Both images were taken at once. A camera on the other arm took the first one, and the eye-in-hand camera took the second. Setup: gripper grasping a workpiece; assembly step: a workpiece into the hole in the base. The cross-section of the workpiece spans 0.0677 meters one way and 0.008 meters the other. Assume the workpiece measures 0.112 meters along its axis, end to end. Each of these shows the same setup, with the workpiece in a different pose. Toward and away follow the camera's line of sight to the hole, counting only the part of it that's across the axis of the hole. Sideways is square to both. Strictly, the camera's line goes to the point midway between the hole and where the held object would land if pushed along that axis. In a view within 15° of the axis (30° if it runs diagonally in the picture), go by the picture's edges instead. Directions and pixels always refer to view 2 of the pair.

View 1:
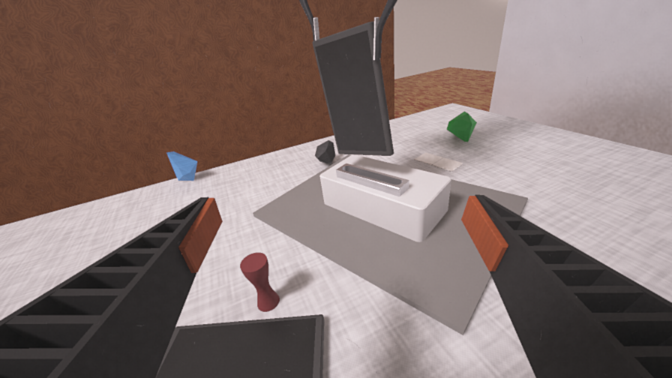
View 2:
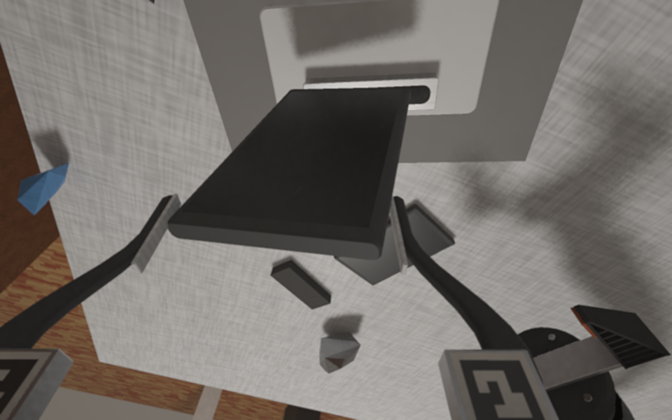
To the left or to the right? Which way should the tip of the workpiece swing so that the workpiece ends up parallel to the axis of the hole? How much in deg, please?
left, 9 degrees

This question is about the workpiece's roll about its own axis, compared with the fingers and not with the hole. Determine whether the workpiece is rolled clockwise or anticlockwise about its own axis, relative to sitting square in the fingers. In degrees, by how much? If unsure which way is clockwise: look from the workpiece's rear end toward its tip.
anticlockwise, 7 degrees

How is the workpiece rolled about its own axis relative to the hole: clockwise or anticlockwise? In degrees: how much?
anticlockwise, 2 degrees

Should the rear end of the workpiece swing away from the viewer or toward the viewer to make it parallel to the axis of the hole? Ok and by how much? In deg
toward, 1 degree
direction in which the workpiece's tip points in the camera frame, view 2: [0.24, -0.64, 0.73]

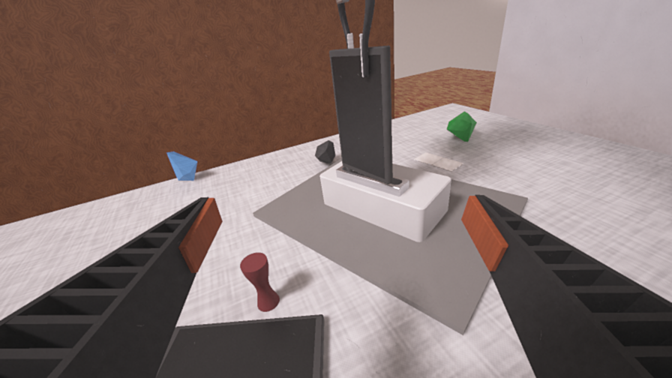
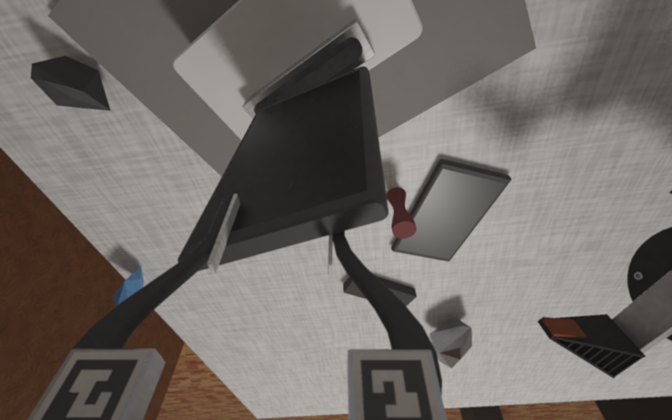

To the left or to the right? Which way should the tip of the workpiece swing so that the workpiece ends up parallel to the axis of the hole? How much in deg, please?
left, 2 degrees

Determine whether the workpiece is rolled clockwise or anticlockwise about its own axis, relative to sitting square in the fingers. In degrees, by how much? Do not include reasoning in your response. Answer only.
anticlockwise, 23 degrees

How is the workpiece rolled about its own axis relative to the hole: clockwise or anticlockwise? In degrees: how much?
clockwise, 11 degrees

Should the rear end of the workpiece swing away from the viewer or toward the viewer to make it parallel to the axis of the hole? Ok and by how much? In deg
0 degrees
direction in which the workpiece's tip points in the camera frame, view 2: [0.04, -0.65, 0.76]

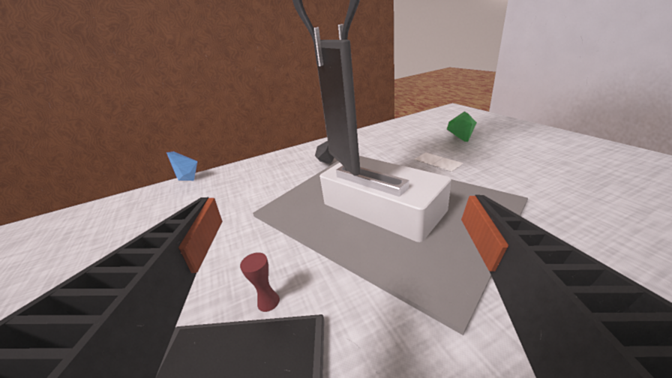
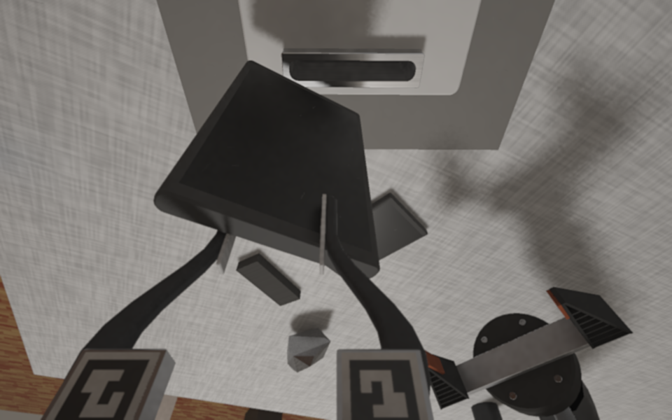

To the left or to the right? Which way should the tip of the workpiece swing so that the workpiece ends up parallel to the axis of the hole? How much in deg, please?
0 degrees

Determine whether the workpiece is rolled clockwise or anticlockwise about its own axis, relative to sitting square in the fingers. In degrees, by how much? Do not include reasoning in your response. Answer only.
clockwise, 27 degrees

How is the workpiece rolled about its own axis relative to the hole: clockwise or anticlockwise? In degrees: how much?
clockwise, 27 degrees

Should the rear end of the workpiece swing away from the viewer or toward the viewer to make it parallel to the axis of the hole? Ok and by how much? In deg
0 degrees
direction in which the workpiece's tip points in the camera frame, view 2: [0.00, -0.65, 0.76]

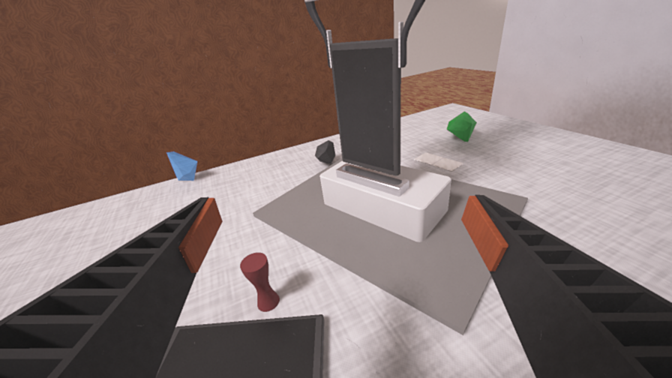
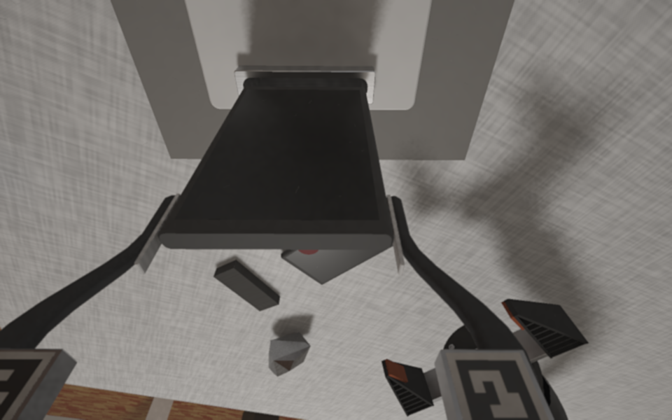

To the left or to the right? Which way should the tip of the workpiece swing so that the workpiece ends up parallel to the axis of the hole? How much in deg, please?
0 degrees

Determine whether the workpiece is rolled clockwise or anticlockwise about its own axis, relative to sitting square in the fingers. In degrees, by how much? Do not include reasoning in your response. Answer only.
0 degrees

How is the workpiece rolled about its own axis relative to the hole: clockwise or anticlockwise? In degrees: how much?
0 degrees

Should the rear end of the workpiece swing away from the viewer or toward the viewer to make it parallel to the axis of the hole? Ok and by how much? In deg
0 degrees
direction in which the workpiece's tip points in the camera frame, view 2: [0.00, -0.65, 0.76]

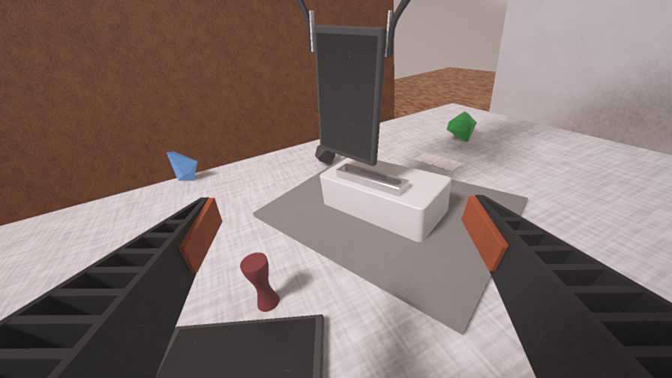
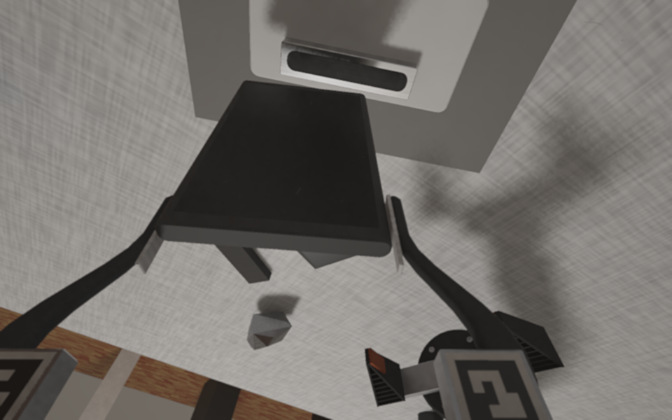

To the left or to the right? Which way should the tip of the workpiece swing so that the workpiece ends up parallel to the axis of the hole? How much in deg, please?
right, 6 degrees

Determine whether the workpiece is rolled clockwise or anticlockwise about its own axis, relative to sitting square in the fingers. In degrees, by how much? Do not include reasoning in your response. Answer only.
clockwise, 6 degrees

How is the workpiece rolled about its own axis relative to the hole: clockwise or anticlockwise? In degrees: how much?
anticlockwise, 2 degrees

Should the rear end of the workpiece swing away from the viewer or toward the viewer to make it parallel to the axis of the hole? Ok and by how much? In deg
away, 3 degrees
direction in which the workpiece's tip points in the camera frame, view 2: [0.00, -0.65, 0.76]

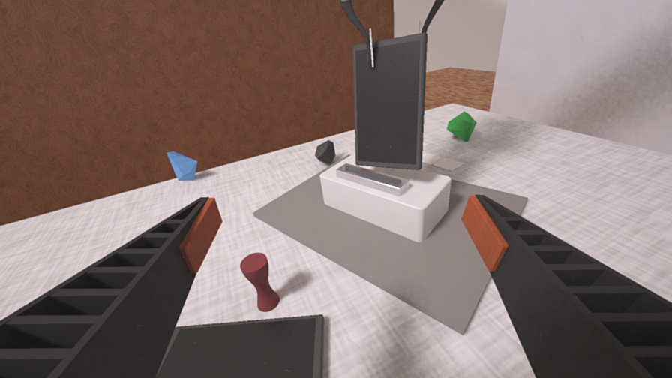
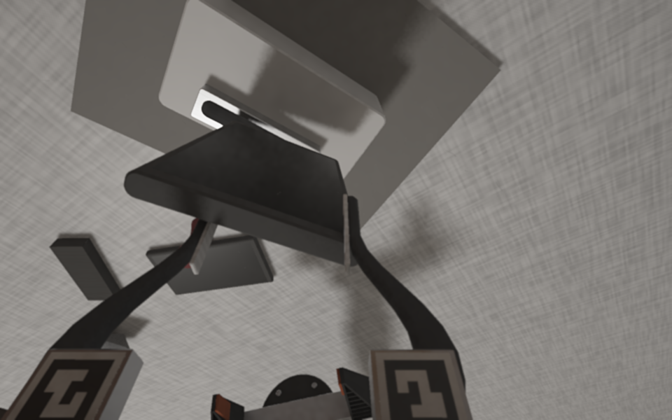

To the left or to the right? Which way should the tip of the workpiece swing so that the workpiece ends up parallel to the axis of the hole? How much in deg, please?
left, 4 degrees

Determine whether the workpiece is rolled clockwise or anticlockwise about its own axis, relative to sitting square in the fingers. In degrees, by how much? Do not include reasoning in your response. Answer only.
clockwise, 22 degrees

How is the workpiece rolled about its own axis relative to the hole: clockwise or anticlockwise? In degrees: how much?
anticlockwise, 9 degrees

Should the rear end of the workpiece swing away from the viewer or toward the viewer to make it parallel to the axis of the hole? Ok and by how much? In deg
away, 16 degrees
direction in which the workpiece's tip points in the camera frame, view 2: [-0.06, -0.37, 0.93]
